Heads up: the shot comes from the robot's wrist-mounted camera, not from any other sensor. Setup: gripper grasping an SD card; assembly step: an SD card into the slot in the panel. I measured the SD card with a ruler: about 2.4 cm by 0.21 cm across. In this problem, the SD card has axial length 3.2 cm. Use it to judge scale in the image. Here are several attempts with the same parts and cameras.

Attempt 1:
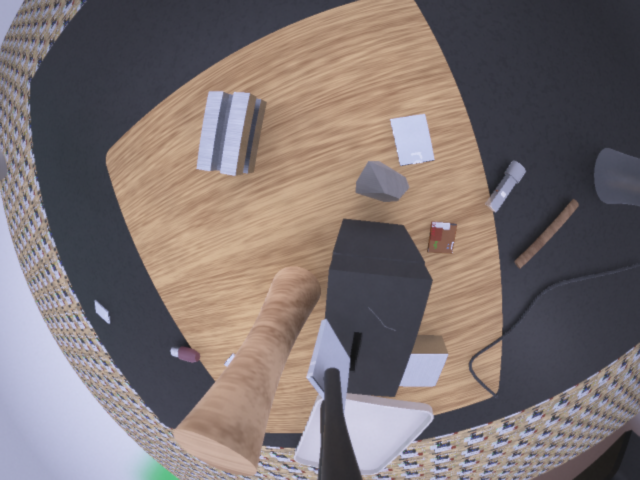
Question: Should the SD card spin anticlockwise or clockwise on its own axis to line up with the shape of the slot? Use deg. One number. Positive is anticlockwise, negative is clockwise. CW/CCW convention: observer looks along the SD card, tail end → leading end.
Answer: -30
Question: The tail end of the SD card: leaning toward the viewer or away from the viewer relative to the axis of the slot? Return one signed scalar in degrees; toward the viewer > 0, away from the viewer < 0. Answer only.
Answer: 0
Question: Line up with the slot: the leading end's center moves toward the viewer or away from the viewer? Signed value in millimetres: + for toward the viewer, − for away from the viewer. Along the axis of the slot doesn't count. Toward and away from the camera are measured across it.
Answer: -11.7
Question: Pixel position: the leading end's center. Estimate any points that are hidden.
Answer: (336, 340)
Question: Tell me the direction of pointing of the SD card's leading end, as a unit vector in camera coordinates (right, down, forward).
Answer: [0.15, -0.31, 0.94]
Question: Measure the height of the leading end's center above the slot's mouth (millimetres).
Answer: 5.5

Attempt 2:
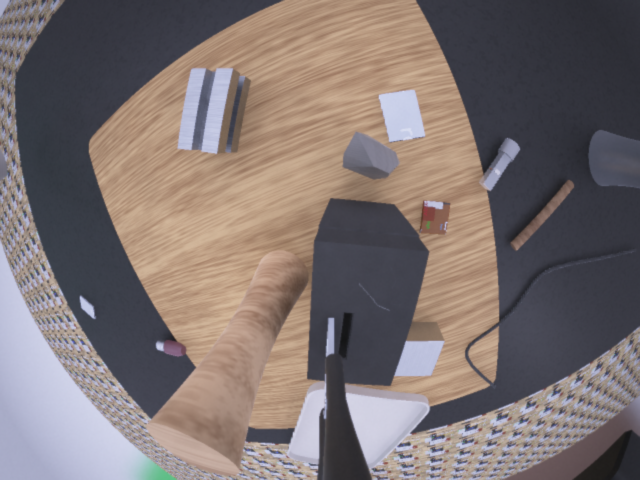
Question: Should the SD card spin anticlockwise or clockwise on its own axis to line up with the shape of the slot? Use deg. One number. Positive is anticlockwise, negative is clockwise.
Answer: -1
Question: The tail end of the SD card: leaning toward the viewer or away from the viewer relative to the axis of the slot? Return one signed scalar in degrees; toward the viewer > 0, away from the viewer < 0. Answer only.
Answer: -2
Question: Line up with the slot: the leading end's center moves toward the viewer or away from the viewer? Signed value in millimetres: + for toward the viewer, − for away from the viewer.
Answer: +1.3
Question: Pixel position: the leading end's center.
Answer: (329, 339)
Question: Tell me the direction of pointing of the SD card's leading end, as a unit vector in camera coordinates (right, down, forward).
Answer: [0.04, -0.36, 0.93]
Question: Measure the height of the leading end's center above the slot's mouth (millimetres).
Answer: 0.5

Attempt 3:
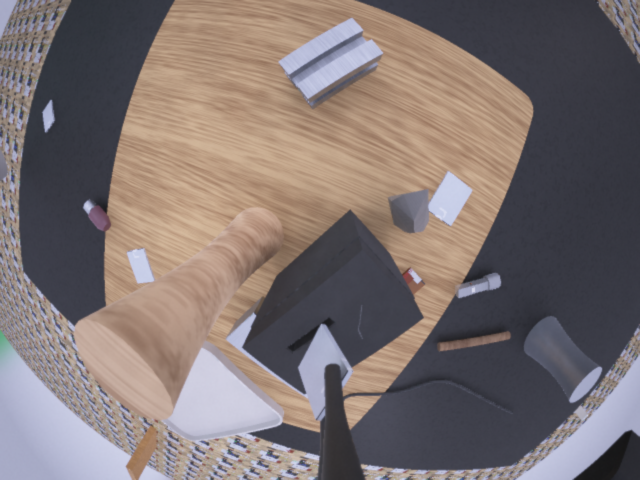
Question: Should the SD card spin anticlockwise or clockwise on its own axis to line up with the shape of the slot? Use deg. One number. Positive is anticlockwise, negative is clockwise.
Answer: -20
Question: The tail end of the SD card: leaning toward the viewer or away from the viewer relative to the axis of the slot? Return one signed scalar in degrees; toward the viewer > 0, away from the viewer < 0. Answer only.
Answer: +8
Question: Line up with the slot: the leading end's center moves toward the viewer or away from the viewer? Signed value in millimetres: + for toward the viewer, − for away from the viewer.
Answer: +3.2
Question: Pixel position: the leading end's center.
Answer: (311, 347)
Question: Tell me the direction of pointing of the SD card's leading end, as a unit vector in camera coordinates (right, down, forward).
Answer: [-0.26, -0.19, 0.95]
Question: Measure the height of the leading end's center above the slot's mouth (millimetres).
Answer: 3.2

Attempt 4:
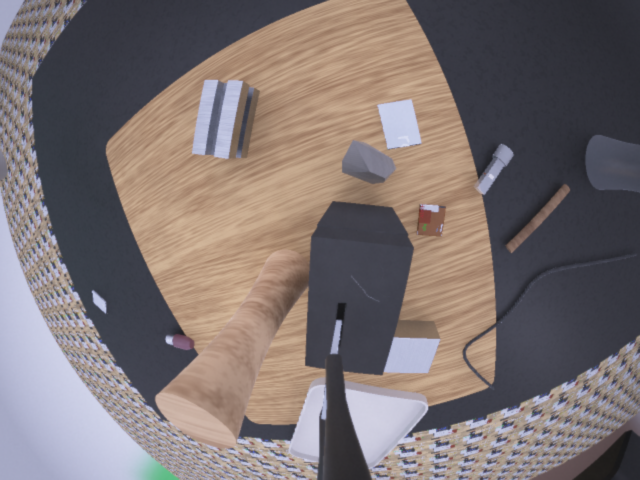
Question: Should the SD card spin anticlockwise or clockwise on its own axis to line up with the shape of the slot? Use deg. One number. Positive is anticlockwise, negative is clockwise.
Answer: 0
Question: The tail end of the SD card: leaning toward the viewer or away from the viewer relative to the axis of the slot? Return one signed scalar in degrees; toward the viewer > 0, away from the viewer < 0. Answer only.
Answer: 0
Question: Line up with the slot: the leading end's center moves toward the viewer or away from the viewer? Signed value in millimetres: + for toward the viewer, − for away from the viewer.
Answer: 0.0
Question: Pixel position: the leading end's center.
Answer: (336, 342)
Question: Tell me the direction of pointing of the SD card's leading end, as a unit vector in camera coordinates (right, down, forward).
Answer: [0.15, -0.31, 0.94]
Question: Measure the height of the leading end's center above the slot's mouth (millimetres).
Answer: 11.9

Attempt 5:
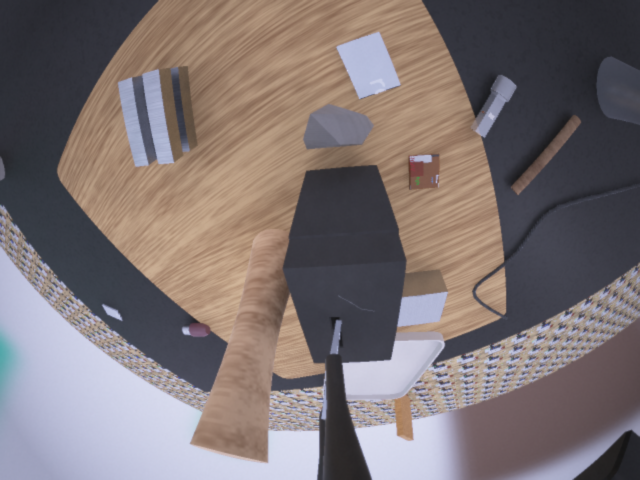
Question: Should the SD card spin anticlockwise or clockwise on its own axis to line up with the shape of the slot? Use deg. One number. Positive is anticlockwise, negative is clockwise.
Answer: +9
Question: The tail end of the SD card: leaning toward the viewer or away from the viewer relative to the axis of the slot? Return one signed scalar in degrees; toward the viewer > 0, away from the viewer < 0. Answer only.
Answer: +20
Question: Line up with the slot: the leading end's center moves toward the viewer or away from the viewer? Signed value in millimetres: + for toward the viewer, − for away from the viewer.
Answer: -2.2
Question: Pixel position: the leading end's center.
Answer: (336, 342)
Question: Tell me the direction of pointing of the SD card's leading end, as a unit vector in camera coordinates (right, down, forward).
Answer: [0.15, -0.31, 0.94]
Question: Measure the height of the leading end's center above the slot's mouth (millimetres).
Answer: 5.7

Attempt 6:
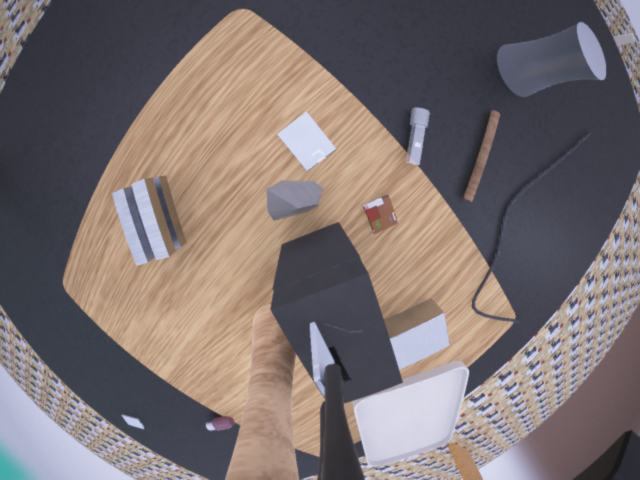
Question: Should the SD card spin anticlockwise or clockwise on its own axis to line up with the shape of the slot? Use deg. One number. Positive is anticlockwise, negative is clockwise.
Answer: 0
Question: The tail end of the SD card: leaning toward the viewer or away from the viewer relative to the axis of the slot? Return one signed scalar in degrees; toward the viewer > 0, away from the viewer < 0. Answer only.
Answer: 0
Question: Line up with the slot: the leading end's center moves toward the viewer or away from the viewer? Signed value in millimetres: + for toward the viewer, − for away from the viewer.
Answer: -18.1
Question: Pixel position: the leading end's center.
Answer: (322, 343)
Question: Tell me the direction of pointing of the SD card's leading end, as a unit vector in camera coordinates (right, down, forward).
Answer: [-0.07, -0.29, 0.95]
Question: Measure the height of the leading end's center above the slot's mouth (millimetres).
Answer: 2.2
